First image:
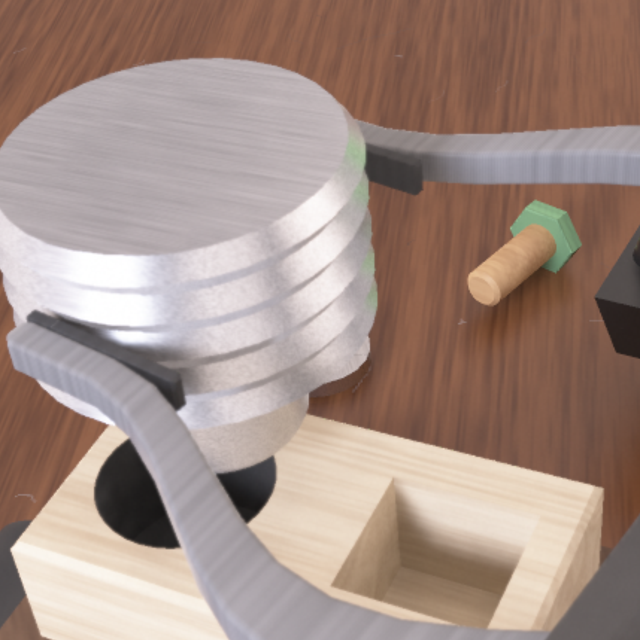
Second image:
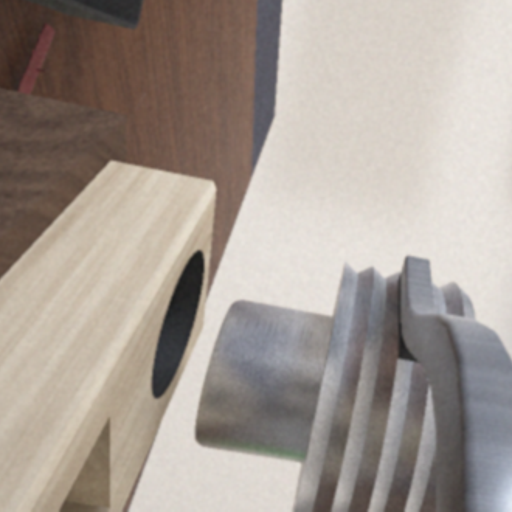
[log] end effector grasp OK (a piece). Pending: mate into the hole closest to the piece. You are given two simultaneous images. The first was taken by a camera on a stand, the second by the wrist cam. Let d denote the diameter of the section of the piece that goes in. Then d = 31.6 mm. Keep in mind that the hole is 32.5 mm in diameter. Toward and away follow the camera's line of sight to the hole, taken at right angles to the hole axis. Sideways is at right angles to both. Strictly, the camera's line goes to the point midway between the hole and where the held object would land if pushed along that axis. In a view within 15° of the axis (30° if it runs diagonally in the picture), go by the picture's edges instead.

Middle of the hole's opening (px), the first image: (185, 479)
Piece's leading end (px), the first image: (218, 412)
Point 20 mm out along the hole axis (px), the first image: (166, 395)
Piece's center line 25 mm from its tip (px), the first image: (197, 299)
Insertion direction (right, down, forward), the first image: [0.12, 0.73, 0.67]
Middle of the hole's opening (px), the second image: (180, 321)
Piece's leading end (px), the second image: (217, 368)
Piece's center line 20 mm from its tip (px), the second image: (304, 383)
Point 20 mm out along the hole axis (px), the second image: (269, 337)
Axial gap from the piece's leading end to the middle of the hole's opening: 10 mm
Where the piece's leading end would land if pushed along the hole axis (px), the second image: (172, 360)
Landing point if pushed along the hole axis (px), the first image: (226, 454)
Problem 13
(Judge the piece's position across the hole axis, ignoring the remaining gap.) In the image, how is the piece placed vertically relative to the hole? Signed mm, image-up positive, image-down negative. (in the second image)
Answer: -8 mm
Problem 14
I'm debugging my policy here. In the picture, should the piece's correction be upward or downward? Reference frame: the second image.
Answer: Upward
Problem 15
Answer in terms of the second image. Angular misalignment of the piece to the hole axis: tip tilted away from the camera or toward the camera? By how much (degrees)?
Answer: 0 degrees
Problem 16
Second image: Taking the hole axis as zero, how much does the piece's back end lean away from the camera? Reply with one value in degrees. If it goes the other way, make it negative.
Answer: 0
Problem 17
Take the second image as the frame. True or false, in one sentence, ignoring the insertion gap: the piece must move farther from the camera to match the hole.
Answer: False, it must not move farther from the camera.
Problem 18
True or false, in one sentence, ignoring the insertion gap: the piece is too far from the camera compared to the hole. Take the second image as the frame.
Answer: True, it is too far from the camera.
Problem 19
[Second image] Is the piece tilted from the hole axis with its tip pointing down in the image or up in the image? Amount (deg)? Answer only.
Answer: 0 degrees
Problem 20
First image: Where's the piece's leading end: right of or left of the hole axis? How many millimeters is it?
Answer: 8 mm right
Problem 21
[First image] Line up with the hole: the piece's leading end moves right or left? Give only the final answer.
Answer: Left
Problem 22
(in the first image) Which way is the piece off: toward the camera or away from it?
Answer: Away from the camera, 4 mm.
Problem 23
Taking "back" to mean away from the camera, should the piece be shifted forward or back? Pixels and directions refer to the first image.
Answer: forward
